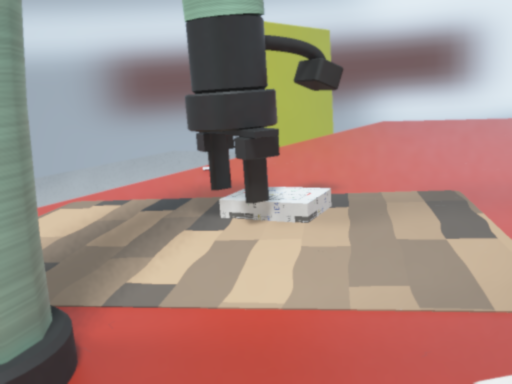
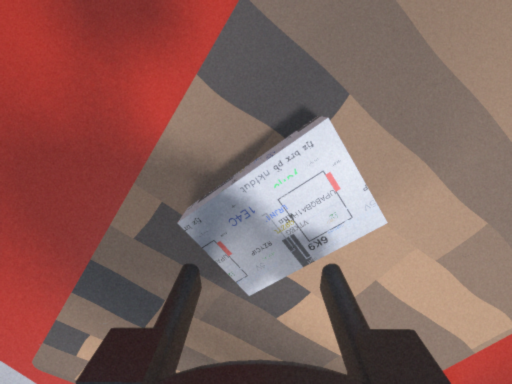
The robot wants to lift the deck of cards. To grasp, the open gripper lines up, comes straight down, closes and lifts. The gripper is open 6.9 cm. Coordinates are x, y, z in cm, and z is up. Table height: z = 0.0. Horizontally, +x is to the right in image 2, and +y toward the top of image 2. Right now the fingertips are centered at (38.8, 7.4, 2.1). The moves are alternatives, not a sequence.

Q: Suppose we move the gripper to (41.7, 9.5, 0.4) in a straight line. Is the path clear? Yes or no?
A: No

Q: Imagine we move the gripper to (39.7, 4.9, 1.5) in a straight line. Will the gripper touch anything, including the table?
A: No

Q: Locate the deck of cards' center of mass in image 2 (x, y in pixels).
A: (280, 214)

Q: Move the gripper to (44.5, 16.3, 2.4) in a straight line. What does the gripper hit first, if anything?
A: Nothing
